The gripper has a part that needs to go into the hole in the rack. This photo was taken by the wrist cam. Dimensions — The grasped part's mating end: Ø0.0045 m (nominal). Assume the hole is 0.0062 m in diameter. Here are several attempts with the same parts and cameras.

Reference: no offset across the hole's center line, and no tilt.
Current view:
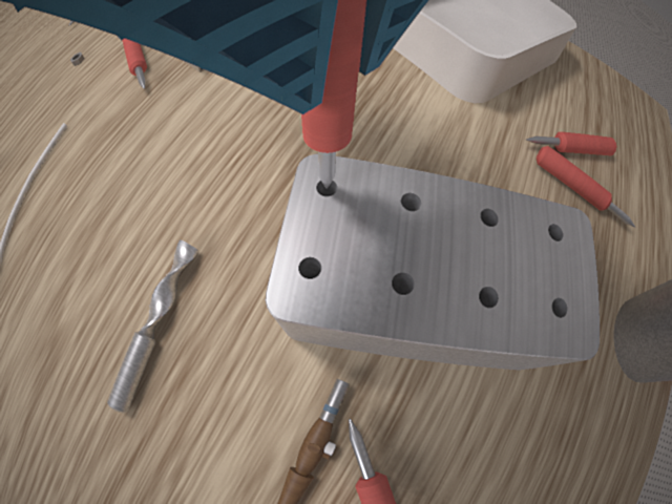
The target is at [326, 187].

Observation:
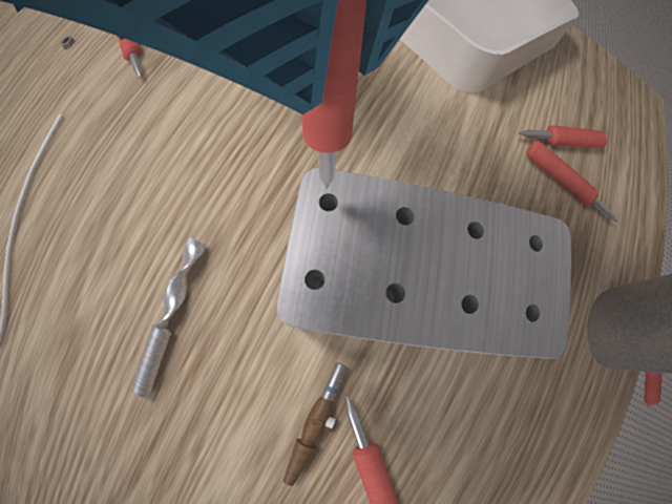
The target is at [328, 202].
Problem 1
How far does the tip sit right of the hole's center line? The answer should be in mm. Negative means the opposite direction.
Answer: -1
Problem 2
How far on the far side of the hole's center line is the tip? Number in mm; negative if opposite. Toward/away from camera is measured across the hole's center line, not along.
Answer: 1
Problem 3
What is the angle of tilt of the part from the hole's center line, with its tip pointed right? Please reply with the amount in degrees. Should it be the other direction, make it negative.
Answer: 2
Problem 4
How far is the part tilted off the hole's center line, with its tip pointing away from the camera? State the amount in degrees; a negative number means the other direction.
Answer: -8
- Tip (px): [326, 187]
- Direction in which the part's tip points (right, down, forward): [-0.03, 0.35, 0.93]

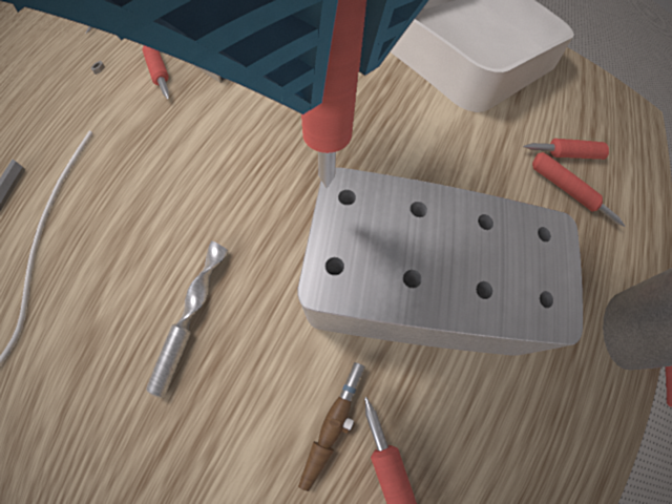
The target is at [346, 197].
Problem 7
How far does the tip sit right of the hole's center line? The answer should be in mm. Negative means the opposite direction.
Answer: -6
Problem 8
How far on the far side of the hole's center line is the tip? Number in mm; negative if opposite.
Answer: -6
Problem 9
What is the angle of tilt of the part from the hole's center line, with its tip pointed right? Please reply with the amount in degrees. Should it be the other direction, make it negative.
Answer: -1
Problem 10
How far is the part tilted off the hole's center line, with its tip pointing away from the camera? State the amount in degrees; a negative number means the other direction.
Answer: -1
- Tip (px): [326, 187]
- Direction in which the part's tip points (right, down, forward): [-0.03, 0.35, 0.93]

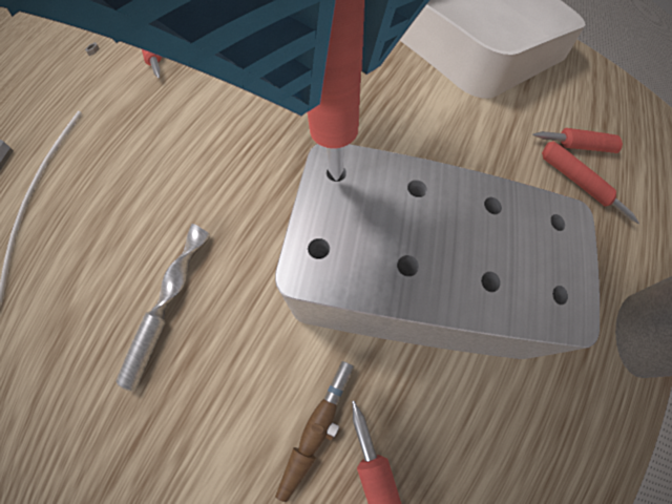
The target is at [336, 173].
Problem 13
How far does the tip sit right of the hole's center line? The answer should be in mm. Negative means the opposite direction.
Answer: 0
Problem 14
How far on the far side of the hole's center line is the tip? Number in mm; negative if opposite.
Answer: -3
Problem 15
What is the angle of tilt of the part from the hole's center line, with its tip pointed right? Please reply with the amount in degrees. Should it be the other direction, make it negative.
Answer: 2
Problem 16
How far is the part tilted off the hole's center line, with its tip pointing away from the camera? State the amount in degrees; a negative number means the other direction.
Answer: 2
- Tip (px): [336, 179]
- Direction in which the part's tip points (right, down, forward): [0.02, 0.31, 0.95]

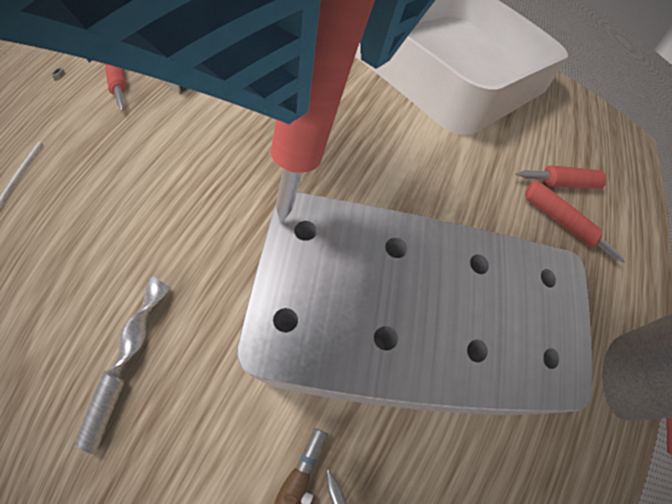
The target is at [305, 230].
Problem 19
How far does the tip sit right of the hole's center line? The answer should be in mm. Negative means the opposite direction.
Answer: -6
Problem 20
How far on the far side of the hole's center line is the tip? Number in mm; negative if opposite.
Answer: 3
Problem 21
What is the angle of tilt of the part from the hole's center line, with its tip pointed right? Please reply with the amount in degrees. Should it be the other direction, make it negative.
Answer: -11
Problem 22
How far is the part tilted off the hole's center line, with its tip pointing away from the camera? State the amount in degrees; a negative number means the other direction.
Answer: -9
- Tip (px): [280, 222]
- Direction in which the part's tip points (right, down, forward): [-0.25, 0.55, 0.79]

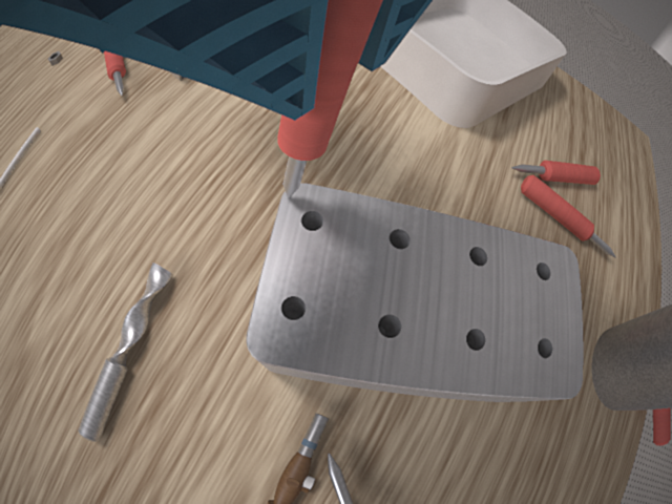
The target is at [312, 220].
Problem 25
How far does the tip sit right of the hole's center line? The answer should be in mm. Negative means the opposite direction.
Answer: -7
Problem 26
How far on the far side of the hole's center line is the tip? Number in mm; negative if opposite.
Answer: 7
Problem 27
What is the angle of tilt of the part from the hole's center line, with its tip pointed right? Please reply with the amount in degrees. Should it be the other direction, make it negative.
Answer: -7
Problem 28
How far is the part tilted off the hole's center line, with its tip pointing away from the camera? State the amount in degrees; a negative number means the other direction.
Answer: -2
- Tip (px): [288, 197]
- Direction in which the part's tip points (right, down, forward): [-0.24, 0.40, 0.88]

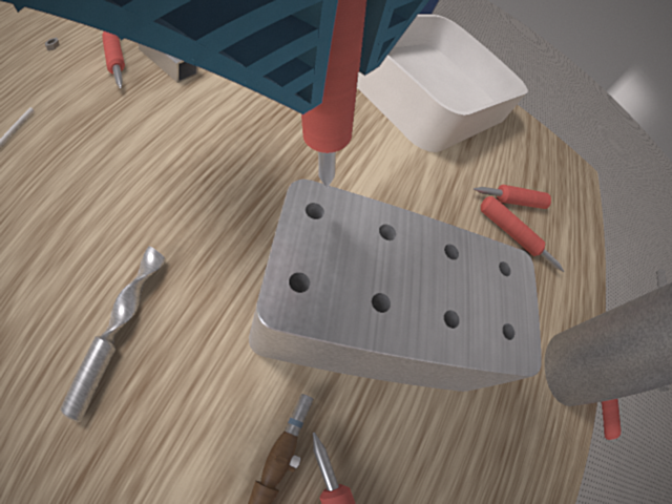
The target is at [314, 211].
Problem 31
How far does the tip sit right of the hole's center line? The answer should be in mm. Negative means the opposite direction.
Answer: 0
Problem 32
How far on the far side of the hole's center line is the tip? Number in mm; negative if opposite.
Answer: 1
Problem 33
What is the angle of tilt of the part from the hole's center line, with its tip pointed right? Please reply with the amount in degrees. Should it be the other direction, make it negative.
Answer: 12
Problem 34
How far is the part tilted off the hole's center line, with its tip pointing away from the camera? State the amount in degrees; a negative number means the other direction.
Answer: 10
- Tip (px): [326, 187]
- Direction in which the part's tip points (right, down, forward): [-0.03, 0.35, 0.93]

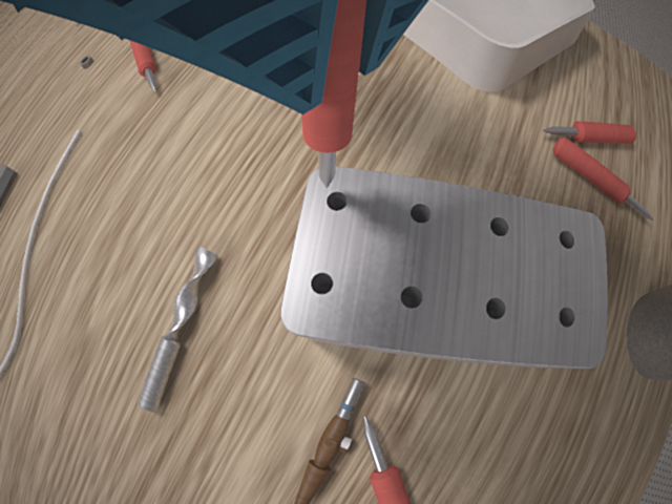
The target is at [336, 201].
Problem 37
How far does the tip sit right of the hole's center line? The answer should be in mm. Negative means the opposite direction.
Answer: -2
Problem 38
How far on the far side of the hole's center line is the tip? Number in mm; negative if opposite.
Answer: 3
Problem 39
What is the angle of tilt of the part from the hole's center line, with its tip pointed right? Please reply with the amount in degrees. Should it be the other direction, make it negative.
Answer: -5
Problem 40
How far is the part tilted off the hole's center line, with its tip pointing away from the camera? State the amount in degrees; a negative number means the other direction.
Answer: -4
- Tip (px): [326, 187]
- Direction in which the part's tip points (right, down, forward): [-0.03, 0.35, 0.93]
